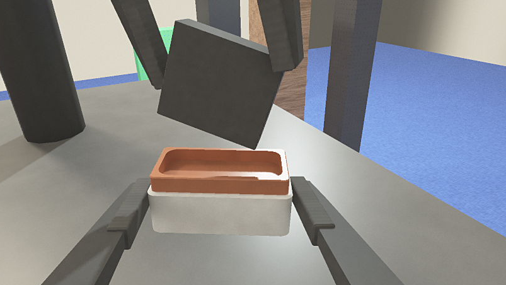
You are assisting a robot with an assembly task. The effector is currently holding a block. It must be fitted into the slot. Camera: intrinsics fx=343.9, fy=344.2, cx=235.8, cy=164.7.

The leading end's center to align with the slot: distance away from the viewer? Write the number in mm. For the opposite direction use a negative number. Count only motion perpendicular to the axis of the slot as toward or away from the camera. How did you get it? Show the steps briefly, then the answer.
Leading end at (210, 125), slot at (221, 162)
Gap along the axis ≈ 12.9 mm
Pushed straight in, it lands at (211, 157)
Its miss has a component of 5.3 px away from the viewer
Scale that way ≈ 1.23 px/mm
Offset = 5.3 / 1.23 = 4.3 mm
Answer: -4.3
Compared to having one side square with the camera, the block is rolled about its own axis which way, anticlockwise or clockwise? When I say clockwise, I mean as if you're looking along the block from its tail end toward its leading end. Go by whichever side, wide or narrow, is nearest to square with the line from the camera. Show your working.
Across its leading end, its midline runs from (163, 108) to (257, 144)
Square to the camera, that would run from (160, 111) to (258, 140)
So it's rolled about 11° clockwise
Answer: clockwise
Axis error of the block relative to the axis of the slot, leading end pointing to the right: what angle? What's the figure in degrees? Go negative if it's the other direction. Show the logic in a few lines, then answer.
Leading end at (210, 125)
30 mm back along its center line: (233, 44)
If it were straight, that would be at (206, 40)
The difference has a component of 26.6 px to the right
At about 3.06 px/mm, that's 26.6 / 3.06 = 8.7 mm
Its tail end leans asin(8.7 / 30) = 17° that way, so its leading end points to the left
Answer: -17
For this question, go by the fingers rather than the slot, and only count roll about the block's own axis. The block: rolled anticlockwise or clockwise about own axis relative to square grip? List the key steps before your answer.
Across its leading end, its midline runs from (163, 108) to (257, 144)
Square in the fingers, that would run from (172, 104) to (252, 149)
So it's rolled about 19° anticlockwise
Answer: anticlockwise
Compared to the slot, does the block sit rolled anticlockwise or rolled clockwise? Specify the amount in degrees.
clockwise, 10°
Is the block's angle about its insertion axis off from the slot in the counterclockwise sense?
No.
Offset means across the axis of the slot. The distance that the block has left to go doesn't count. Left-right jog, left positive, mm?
-3.8 mm
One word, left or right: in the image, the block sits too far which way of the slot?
left
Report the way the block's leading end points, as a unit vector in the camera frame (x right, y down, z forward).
[-0.29, 0.83, 0.48]
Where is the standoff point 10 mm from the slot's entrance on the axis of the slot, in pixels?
(220, 137)
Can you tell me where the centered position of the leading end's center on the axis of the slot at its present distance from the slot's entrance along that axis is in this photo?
(220, 130)
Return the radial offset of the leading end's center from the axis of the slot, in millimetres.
5.7 mm
